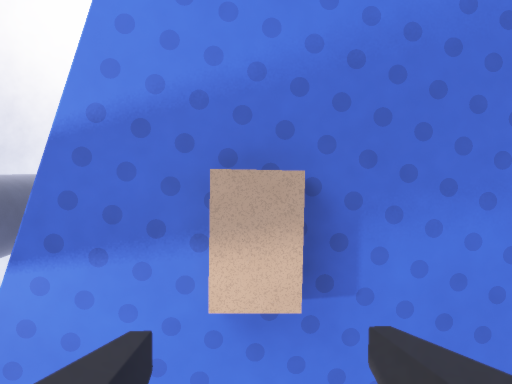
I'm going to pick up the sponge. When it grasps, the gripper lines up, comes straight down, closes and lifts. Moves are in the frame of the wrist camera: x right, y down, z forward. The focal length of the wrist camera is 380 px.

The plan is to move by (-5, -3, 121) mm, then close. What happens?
It's held firmly, and lifts cleanly.
